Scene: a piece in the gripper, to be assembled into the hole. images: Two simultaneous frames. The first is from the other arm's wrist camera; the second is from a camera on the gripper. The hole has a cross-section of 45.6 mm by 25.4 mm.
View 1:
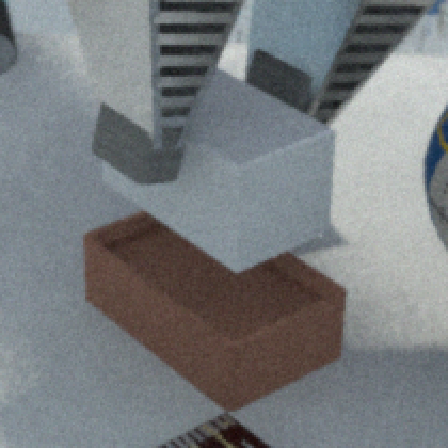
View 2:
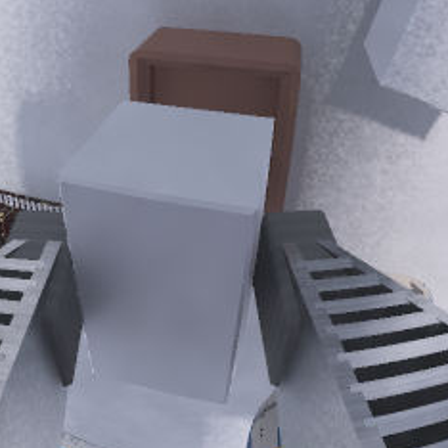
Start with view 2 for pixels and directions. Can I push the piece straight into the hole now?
Yes. It's lined up and straight, so guide it straight in.
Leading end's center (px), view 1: (212, 207)
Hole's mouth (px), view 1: (210, 262)
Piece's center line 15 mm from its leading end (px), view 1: (213, 145)
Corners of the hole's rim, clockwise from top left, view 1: (101, 237), (191, 201), (326, 290), (233, 333)
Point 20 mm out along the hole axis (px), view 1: (212, 182)
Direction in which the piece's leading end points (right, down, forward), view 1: [0.01, 0.86, 0.51]
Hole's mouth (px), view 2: (207, 177)
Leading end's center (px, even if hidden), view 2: (193, 218)
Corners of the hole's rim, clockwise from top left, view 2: (146, 68), (280, 81), (257, 265), (150, 247)
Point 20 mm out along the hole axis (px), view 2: (184, 239)
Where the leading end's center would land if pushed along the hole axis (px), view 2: (208, 177)
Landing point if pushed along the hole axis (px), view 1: (211, 262)
